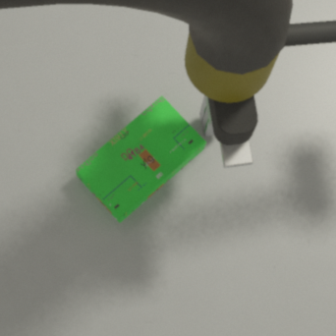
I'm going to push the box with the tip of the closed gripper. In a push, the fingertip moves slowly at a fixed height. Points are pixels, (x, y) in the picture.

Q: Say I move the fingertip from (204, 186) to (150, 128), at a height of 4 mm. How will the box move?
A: It slides, and turns counterclockwise by about 45° (seen from above).
